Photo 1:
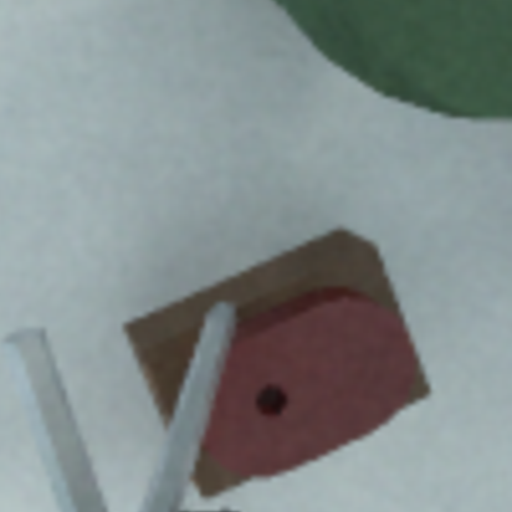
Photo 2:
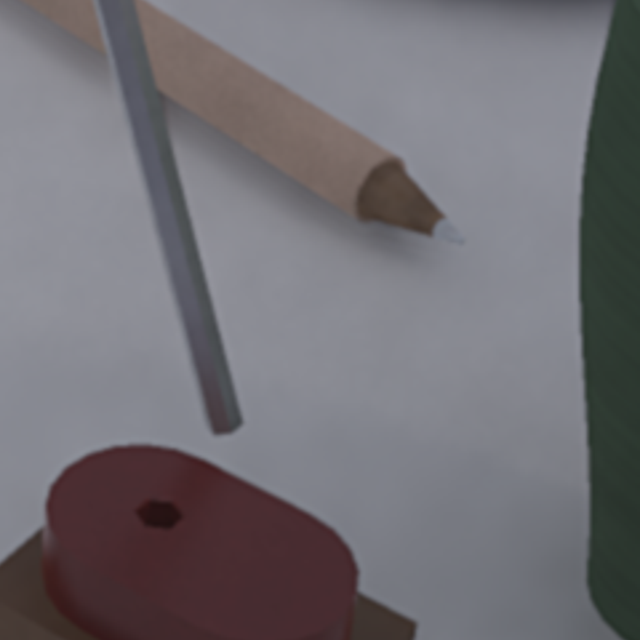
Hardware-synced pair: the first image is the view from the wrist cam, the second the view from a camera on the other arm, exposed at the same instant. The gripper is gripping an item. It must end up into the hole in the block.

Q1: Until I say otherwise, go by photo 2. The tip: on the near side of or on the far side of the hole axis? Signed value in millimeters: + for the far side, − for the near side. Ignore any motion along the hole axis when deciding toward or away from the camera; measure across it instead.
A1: +10.7

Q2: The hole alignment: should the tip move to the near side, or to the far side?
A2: Near side

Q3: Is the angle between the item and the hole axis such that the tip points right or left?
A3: Right

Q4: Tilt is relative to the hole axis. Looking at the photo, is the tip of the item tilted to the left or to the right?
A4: To the right.

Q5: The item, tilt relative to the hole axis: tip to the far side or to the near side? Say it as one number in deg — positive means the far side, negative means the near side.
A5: -9.5

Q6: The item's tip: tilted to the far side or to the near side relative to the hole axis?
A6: Near side

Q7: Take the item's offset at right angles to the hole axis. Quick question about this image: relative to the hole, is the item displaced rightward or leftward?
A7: It's displaced rightward.

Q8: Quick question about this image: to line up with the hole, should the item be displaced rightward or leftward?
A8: It should be displaced leftward.
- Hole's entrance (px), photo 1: (272, 400)
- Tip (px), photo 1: (223, 314)
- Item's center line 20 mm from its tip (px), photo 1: (201, 385)
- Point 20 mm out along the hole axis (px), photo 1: (321, 450)
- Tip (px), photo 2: (225, 427)
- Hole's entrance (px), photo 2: (159, 513)
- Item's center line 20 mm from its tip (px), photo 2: (169, 212)
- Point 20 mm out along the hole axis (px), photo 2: (176, 312)
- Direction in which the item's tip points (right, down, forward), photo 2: [0.28, 0.89, 0.36]
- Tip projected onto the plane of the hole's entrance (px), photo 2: (225, 433)
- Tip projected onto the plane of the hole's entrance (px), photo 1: (222, 313)
